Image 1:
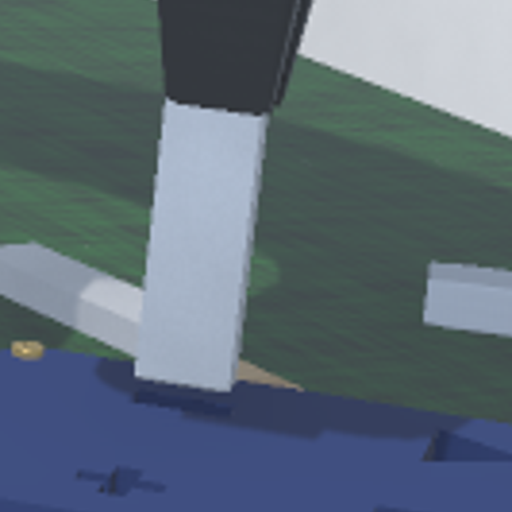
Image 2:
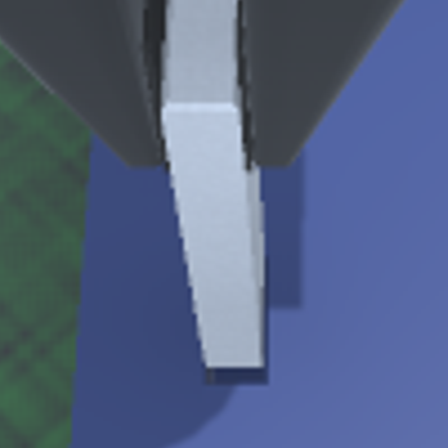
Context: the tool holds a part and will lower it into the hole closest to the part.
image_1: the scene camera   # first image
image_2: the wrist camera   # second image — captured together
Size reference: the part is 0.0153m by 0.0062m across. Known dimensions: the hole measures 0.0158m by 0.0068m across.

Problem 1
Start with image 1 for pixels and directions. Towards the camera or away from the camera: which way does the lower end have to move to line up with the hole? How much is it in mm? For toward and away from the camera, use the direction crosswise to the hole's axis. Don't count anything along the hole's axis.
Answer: 0.0 mm
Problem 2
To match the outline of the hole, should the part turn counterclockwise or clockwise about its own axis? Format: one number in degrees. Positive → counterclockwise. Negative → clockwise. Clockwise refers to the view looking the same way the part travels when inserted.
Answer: 0.0
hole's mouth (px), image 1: (182, 403)
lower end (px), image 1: (184, 381)
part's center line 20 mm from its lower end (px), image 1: (199, 258)
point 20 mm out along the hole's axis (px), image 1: (196, 280)
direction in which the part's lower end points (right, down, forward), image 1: [-0.12, 0.98, 0.18]
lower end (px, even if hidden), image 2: (235, 306)
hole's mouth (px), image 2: (237, 318)
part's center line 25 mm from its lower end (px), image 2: (223, 205)
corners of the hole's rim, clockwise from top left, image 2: (209, 256), (267, 256), (265, 383), (206, 382)
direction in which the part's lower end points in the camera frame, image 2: [0.00, 0.45, 0.90]
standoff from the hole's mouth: 3.7 mm
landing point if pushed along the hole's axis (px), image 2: (237, 318)
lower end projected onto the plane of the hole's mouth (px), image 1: (182, 403)
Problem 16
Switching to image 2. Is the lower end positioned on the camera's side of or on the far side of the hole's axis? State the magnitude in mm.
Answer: 0.0 mm
